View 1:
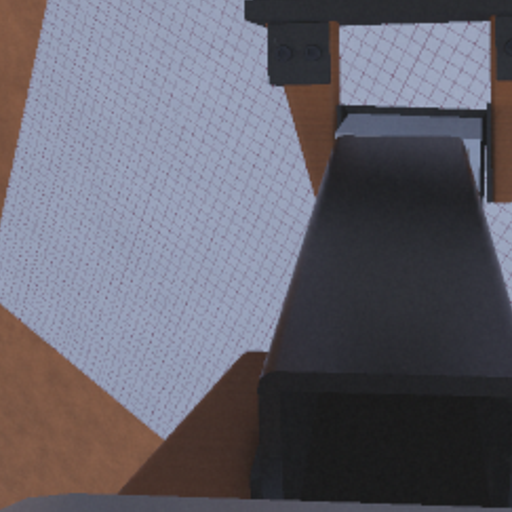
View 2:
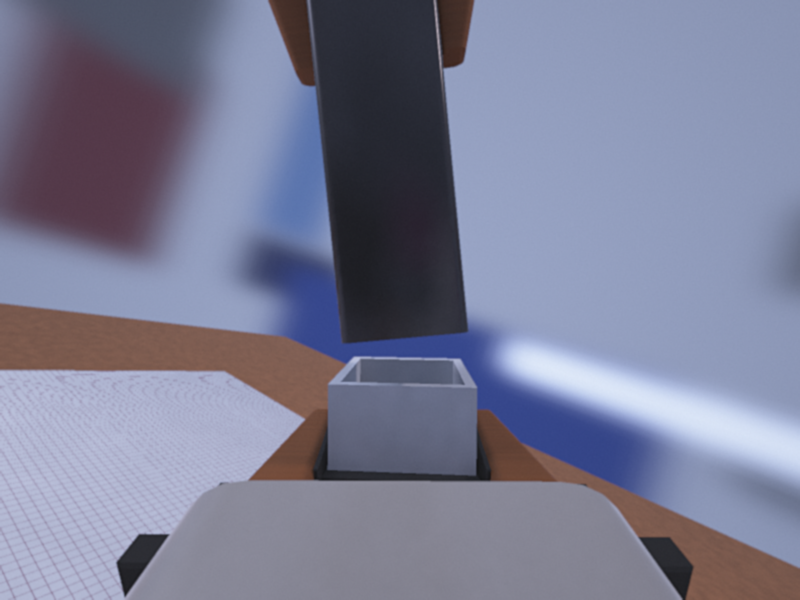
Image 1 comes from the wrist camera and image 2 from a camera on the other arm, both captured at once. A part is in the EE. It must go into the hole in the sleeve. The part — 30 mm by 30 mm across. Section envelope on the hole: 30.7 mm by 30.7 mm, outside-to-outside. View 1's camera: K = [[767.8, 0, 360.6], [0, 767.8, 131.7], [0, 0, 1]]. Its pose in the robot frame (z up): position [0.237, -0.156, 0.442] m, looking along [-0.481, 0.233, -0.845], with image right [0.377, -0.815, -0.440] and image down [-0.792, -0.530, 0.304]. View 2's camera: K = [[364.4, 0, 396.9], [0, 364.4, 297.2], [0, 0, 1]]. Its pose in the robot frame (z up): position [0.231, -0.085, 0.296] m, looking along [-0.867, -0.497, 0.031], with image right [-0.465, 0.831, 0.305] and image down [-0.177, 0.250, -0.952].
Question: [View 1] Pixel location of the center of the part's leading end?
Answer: (398, 197)
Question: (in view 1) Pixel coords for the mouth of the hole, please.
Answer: (405, 205)
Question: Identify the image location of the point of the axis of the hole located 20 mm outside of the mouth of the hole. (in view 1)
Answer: (396, 236)
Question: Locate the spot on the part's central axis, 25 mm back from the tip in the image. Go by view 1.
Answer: (397, 240)
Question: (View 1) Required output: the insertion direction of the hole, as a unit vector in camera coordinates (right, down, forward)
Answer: [0.16, -0.26, 0.95]
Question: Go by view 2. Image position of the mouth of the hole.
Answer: (404, 369)
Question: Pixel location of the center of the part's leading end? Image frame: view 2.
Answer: (406, 330)
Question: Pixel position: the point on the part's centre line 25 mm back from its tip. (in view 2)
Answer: (397, 238)
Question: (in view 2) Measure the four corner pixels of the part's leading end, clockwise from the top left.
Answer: (339, 344), (360, 329), (456, 320), (469, 332)
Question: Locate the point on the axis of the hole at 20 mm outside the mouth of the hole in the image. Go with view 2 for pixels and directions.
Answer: (405, 300)
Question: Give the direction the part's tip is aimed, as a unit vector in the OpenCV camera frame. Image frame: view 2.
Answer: [0.10, 0.99, 0.02]
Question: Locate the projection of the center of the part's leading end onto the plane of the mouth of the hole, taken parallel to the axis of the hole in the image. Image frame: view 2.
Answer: (406, 374)
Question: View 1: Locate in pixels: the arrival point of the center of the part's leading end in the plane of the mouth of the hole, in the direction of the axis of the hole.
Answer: (403, 181)
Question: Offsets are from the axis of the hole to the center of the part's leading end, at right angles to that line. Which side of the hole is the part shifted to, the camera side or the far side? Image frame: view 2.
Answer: The camera side, 6.3 mm.
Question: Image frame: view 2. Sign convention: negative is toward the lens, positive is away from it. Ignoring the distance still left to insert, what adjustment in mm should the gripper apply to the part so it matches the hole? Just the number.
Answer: 6.3
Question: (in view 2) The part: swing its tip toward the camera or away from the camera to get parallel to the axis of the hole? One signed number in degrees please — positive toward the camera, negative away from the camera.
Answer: 0
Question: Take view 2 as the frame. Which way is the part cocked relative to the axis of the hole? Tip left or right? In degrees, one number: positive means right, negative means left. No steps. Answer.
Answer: 6
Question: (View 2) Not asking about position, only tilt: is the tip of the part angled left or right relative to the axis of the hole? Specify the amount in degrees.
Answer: Right, 6°
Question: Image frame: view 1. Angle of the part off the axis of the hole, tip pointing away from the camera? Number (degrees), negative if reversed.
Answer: 2
